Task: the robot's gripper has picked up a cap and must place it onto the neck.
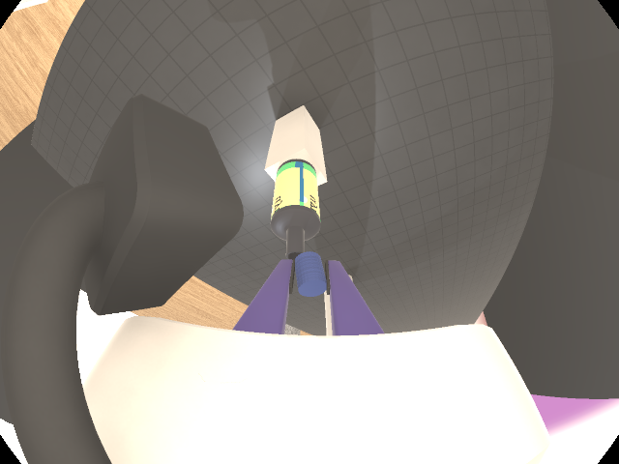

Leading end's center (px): [307, 260]
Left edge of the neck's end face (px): [285, 256]
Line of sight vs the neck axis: 56°
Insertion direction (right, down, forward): [-0.03, -0.77, 0.64]
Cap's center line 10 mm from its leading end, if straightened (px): [308, 277]
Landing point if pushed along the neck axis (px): [307, 254]
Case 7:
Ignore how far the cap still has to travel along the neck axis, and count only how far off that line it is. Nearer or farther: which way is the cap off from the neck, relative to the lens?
Nearer
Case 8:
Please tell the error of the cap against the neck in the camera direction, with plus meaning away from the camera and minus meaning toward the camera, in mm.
-2 mm
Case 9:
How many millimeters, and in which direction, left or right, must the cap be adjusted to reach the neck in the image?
7 mm, left
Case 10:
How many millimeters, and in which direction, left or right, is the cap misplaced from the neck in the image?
7 mm, right
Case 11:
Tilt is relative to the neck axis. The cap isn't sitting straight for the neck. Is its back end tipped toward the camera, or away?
Toward
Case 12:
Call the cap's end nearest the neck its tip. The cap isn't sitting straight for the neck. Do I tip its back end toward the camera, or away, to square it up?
Away
